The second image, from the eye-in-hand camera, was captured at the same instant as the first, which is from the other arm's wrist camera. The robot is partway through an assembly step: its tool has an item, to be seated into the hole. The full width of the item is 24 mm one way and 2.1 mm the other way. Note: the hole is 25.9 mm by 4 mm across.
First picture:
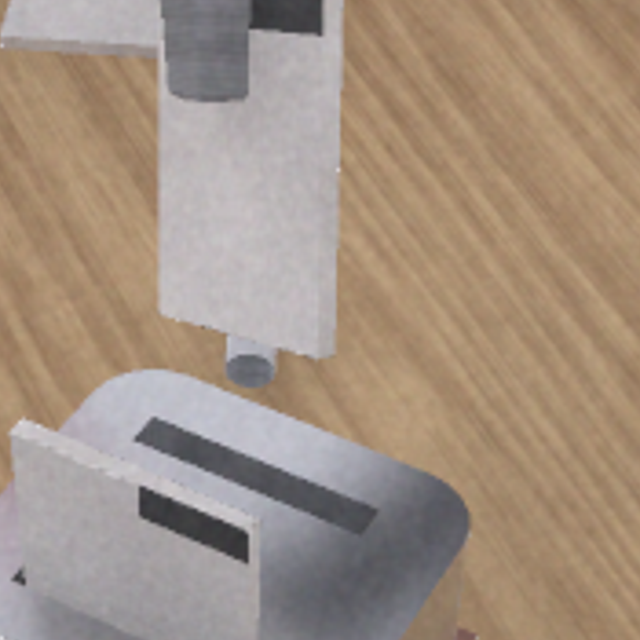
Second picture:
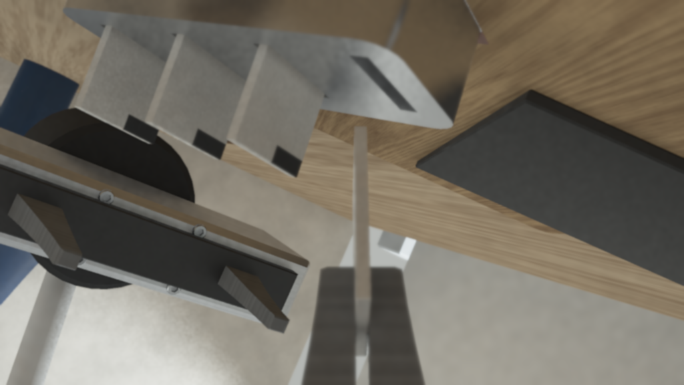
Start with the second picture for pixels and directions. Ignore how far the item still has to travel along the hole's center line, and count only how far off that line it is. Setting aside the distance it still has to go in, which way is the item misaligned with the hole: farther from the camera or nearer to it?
Nearer
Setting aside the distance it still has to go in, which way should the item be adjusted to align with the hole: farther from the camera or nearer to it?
Farther
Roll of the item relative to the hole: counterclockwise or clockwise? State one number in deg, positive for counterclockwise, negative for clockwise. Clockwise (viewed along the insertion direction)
-23
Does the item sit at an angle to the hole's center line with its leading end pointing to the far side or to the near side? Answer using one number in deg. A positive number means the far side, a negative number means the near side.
26
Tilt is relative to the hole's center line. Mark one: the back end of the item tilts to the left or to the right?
right
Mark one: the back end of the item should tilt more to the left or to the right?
left
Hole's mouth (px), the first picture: x=254, y=474
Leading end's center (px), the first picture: x=243, y=335
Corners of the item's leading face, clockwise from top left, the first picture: x=159, y=315, x=176, y=312, x=334, y=357, x=316, y=360
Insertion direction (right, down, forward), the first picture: [-0.02, 0.69, 0.73]
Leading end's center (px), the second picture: x=359, y=166
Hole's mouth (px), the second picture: x=385, y=85
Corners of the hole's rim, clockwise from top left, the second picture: x=348, y=54, x=368, y=57, x=417, y=112, x=400, y=109
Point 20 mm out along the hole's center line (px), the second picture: x=354, y=184
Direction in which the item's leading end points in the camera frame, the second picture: [0.00, -0.84, 0.55]
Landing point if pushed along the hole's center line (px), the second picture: x=386, y=82
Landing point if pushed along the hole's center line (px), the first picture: x=242, y=462
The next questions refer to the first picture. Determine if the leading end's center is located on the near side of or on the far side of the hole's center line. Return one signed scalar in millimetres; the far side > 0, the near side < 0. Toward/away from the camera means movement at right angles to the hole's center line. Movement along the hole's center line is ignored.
1.7
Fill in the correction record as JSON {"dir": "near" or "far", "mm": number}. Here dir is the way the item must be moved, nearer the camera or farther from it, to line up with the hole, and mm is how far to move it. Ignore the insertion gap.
{"dir": "near", "mm": 1.7}
